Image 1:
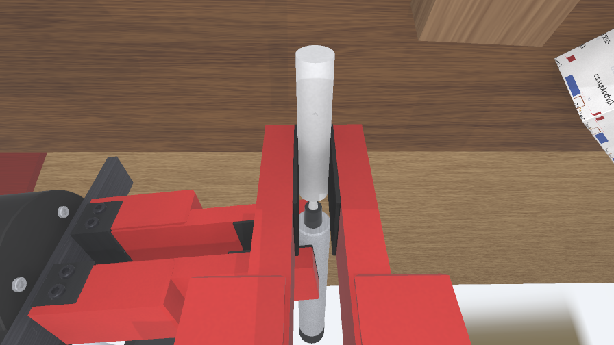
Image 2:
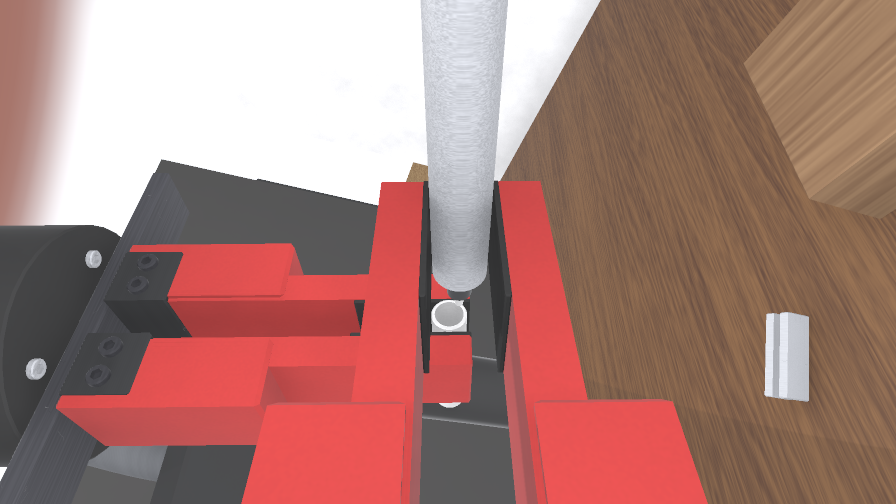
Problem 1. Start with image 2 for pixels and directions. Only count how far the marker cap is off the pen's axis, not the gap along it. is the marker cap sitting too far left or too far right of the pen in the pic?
too far left
